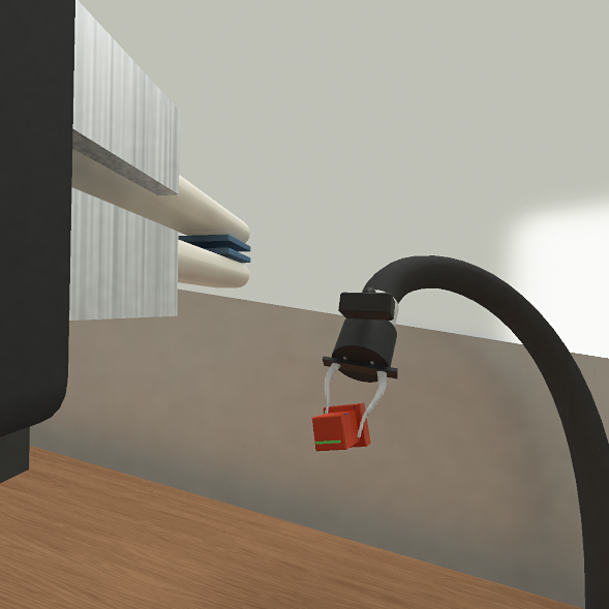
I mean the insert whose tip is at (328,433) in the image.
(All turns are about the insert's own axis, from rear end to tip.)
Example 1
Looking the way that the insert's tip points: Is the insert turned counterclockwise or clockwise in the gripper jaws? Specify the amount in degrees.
Clockwise, 18°
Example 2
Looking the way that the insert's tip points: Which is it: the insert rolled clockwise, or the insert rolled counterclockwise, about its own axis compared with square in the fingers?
Clockwise
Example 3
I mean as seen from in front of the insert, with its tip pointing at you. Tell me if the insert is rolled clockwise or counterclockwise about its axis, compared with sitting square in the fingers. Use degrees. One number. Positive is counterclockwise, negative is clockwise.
18
